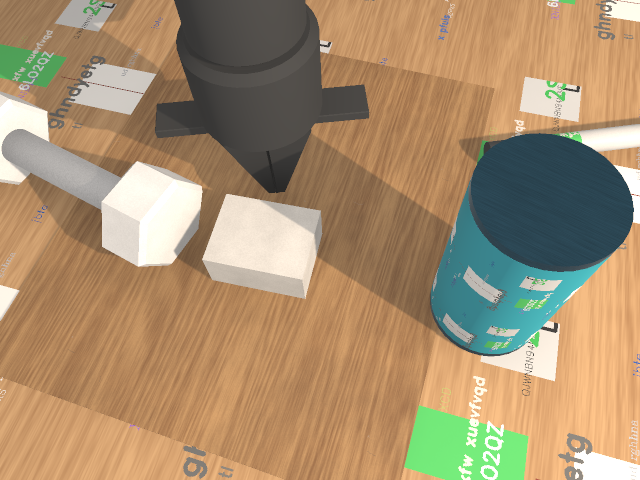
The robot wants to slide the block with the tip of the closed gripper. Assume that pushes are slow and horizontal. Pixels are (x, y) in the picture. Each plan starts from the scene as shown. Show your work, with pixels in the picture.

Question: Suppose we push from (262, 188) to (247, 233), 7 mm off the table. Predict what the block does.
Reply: Center of mass: (265, 245)
Looking along the push, its line passes 16 mm right of the center of mass.
Pushing on the right turns it counterclockwise.
Answer: It slides, and turns counterclockwise by about 25° (seen from above).

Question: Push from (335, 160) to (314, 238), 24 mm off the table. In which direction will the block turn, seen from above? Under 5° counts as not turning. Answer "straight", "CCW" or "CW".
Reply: Center of mass: (265, 245)
Looking along the push, its line passes 31 mm left of the center of mass.
Pushing on the left turns it clockwise.
Answer: CW

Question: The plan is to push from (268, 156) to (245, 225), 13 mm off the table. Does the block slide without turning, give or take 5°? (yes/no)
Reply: Center of mass: (265, 245)
Looking along the push, its line passes 18 mm right of the center of mass.
Pushing on the right turns it counterclockwise.
Answer: no

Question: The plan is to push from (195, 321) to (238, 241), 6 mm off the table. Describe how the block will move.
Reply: Center of mass: (265, 245)
Looking along the push, its line passes 21 mm left of the center of mass.
Pushing on the left turns it clockwise.
Answer: It slides, and turns clockwise by about 40° (seen from above).

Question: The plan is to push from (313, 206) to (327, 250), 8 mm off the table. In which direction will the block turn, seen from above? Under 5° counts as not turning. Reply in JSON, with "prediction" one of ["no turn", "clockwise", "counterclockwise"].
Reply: Center of mass: (265, 245)
Looking along the push, its line passes 37 mm left of the center of mass.
Pushing on the left turns it clockwise.
Answer: {"prediction": "clockwise"}

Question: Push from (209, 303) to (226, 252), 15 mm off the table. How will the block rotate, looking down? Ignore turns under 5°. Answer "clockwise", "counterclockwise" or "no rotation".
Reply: Center of mass: (265, 245)
Looking along the push, its line passes 22 mm left of the center of mass.
Pushing on the left turns it clockwise.
Answer: clockwise
